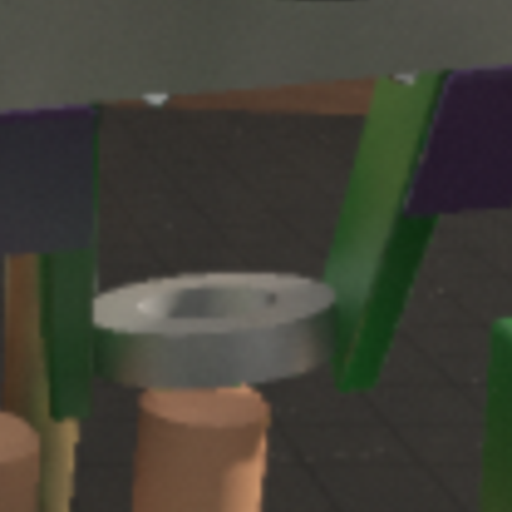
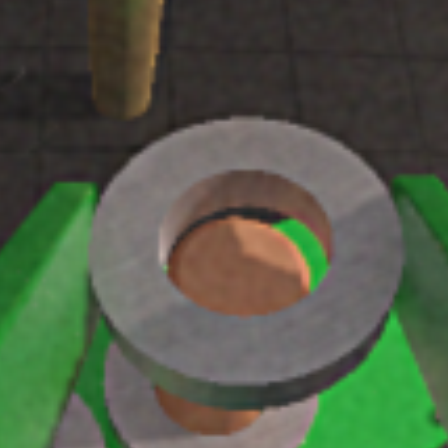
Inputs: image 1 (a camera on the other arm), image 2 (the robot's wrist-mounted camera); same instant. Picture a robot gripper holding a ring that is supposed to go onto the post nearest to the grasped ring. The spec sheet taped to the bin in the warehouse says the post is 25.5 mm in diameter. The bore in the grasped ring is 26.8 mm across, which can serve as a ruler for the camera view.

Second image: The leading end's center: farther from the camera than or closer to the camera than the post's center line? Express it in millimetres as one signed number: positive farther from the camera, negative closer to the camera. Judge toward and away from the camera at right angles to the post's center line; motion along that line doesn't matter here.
-4
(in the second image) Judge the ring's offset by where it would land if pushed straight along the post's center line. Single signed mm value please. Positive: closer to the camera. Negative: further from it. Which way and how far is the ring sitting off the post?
4
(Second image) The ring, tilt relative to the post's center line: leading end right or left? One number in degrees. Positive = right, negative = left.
8
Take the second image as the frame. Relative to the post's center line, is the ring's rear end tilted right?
no
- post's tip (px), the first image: (205, 394)
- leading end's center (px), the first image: (211, 354)
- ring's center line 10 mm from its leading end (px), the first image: (208, 303)
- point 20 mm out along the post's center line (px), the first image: (213, 295)
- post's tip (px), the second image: (240, 276)
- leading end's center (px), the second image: (246, 273)
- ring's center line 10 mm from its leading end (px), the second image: (245, 240)
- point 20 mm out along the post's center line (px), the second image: (256, 218)
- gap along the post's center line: 9 mm
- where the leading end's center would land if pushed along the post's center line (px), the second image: (239, 298)
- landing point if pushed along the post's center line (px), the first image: (207, 401)
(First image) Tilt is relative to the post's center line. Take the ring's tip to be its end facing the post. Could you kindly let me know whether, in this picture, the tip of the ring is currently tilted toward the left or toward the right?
The tip is tilted toward the right.
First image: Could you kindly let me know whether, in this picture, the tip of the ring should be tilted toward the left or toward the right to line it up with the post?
The tip should be tilted toward the left.
